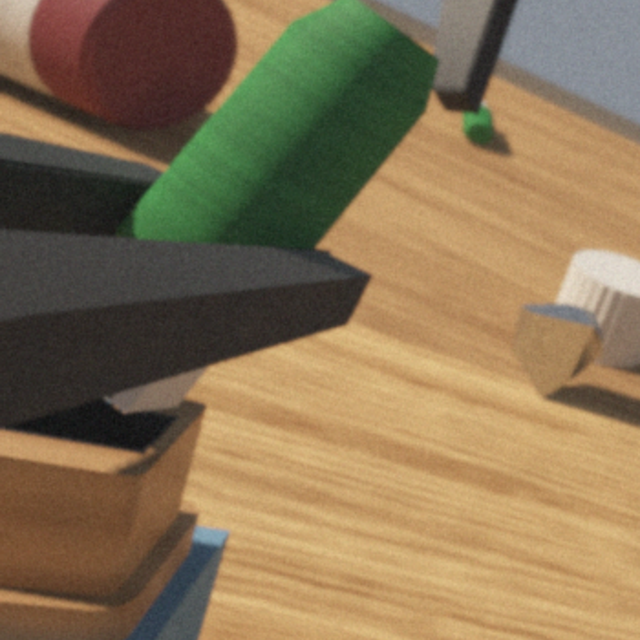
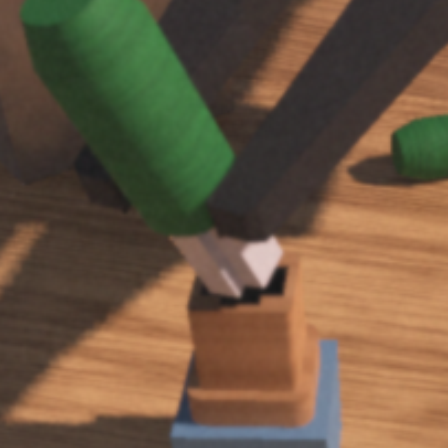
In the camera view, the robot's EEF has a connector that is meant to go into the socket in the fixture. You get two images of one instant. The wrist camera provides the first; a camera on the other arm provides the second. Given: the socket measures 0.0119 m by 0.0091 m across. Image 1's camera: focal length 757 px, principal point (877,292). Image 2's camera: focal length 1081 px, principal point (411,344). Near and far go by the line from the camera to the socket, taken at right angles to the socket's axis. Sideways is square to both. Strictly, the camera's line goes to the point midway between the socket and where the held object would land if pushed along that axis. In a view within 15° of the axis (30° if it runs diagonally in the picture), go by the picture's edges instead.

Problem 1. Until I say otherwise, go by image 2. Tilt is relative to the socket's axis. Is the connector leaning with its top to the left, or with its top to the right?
Top to the left

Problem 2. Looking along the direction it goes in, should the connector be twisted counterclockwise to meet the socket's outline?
Yes.

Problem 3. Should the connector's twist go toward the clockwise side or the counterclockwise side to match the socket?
counterclockwise

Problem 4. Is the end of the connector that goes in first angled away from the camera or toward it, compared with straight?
away

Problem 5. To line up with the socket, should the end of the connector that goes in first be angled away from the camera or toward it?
toward

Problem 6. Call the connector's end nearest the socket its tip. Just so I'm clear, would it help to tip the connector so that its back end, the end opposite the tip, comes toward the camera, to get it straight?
No

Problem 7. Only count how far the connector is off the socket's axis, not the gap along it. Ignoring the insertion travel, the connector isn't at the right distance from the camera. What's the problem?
It's too close to the camera.
